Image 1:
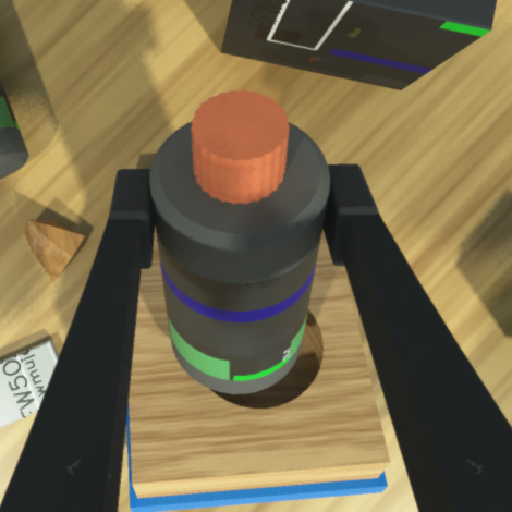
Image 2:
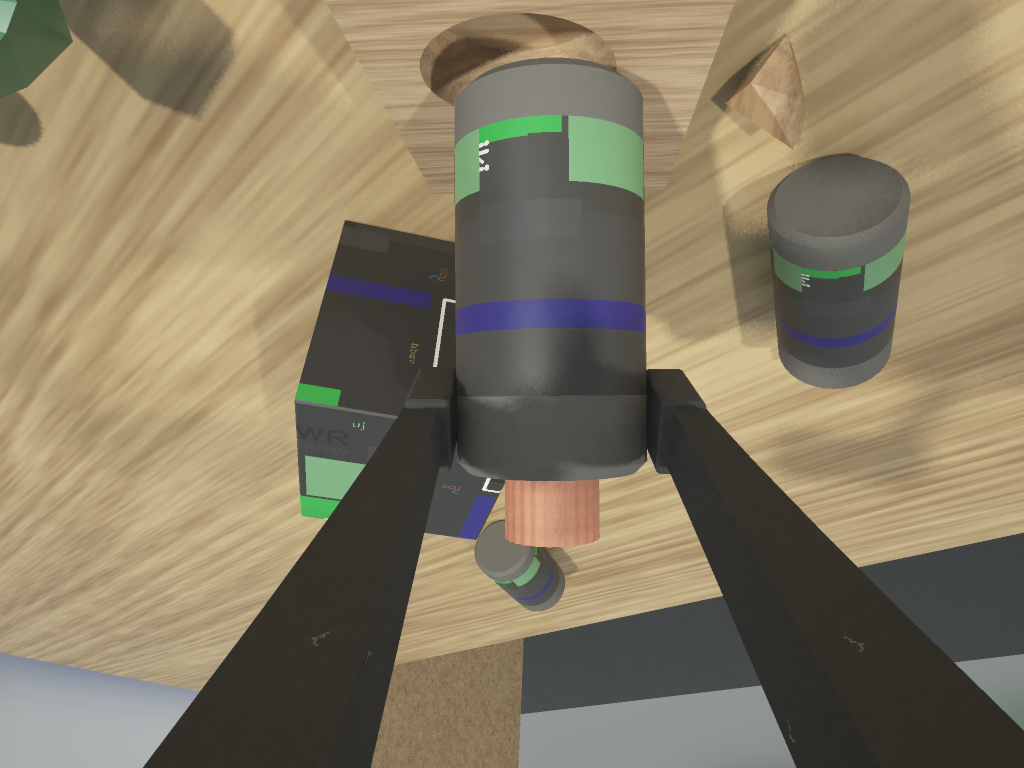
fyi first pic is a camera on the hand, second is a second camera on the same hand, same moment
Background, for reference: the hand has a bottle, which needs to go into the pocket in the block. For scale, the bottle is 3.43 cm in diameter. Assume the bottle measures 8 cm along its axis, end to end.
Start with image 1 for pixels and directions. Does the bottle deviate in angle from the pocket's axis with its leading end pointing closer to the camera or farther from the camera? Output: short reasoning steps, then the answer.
If it were straight, the bottle would be seen about 23° from end-on
It's seen about 27° from end-on
Its tail end leans 27 - 23 = 4° farther from the camera, so its leading end points closer to the camera
Answer: closer
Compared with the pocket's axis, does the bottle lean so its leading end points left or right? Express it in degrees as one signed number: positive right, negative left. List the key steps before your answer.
Leading end at (235, 335)
50 mm back along its center line: (237, 224)
If it were straight, that would be at (242, 237)
The difference has a component of 6.3 px left
At about 4.85 px/mm, that's 6.3 / 4.85 = 1.3 mm
Its tail end leans asin(1.3 / 50) = 1° that way, so its leading end points right
Answer: +1
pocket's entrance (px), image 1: (255, 342)
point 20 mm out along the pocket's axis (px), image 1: (259, 310)
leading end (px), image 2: (547, 98)
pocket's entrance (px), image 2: (517, 73)
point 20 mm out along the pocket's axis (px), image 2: (517, 179)
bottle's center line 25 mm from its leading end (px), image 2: (549, 233)
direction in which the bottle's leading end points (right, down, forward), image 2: [-0.01, -1.00, 0.02]
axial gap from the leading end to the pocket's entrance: 4.6 mm
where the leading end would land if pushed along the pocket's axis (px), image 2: (548, 74)
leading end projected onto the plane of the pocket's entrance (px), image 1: (234, 341)
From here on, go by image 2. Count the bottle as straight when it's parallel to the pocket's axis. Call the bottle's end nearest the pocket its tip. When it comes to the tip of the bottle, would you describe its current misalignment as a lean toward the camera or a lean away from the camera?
Toward
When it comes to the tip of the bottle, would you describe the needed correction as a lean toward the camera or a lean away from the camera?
Away
